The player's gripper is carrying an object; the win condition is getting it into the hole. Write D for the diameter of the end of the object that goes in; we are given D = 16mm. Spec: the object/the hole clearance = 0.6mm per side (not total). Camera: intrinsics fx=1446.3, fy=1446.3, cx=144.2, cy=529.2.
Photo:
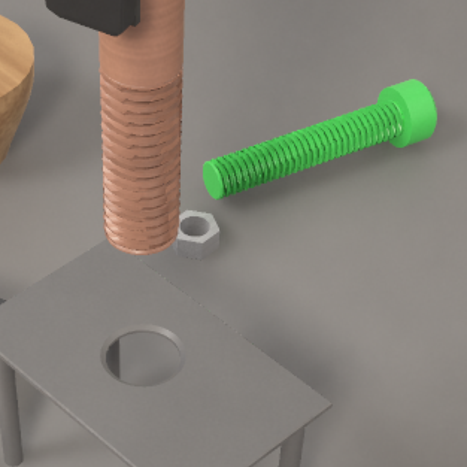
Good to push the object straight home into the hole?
Yes. It's lined up and straight, so guide it straight in.
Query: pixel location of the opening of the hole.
(143, 354)
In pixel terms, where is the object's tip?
(141, 231)
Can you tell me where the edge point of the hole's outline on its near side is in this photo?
(143, 382)
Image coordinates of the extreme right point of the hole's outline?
(180, 355)
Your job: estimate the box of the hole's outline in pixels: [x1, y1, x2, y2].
[105, 328, 180, 382]
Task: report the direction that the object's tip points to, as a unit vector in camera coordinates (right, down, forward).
[0.00, 0.59, 0.80]
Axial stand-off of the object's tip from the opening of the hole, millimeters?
36.8 mm
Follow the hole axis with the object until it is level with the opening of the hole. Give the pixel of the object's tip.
(141, 353)
